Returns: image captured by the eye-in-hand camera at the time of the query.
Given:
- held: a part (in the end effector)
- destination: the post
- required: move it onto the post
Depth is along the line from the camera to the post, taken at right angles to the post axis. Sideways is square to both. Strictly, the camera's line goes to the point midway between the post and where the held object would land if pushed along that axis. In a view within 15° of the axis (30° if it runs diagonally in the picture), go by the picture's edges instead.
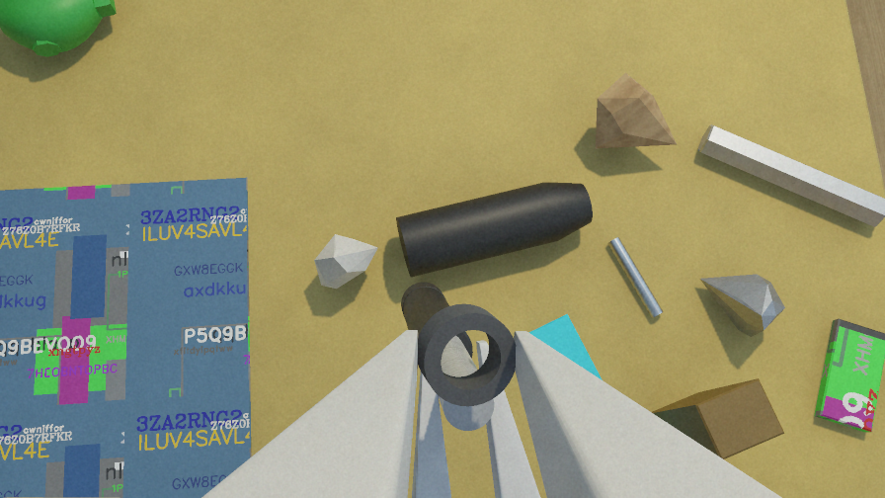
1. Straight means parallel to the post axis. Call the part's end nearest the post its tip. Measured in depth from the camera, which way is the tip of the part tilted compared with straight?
Toward the camera
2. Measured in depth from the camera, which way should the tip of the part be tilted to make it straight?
Away from the camera
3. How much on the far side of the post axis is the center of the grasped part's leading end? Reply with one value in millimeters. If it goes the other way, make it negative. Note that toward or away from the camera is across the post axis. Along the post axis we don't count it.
-14.4
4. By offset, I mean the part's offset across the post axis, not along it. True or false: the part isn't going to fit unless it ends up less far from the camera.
False
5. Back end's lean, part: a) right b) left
a
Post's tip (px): x=468, y=405
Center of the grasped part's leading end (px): x=460, y=348
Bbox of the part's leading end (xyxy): [415, 303, 504, 392]
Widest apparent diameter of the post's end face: 52 px
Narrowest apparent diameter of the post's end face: 49 px
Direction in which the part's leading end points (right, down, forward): [-0.23, -0.16, 0.96]
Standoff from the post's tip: 11.3 mm
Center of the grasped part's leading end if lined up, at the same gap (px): x=476, y=423
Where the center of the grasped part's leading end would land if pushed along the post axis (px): x=453, y=335
